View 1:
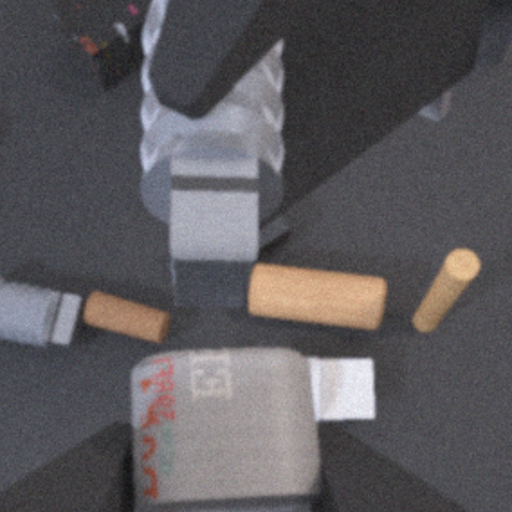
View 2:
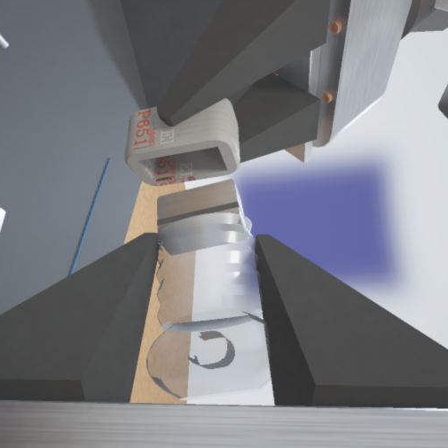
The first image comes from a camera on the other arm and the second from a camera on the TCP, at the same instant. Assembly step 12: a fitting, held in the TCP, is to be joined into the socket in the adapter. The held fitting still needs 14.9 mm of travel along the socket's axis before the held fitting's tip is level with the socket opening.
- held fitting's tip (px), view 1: (211, 286)
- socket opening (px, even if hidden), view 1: (214, 385)
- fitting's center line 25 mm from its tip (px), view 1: (212, 139)
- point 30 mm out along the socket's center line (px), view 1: (204, 220)
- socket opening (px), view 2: (183, 165)
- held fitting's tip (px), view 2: (199, 196)
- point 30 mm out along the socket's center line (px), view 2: (181, 236)
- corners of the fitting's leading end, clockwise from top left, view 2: (158, 196), (231, 178), (238, 196), (170, 212)
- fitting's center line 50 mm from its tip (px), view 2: (214, 339)
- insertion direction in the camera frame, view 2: [-0.01, -0.89, 0.46]
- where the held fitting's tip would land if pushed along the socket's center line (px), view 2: (199, 162)
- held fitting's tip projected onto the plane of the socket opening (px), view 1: (216, 375)
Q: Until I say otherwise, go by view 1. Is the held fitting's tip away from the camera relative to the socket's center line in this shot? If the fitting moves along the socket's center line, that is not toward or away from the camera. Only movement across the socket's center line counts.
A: no
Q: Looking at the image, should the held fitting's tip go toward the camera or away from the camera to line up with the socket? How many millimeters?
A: away, 6.5 mm
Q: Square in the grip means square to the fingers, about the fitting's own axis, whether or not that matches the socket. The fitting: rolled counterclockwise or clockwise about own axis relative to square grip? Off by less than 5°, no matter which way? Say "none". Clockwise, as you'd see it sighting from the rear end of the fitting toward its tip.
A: counterclockwise
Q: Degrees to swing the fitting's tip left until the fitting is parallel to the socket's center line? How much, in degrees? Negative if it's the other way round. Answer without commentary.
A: -4
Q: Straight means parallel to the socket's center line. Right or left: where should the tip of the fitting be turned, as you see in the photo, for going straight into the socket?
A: right
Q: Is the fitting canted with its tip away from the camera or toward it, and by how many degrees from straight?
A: Tip away from the camera, 6°
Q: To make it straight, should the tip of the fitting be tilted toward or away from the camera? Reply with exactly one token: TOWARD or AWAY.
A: TOWARD
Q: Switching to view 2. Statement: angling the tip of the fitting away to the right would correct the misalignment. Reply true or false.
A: true
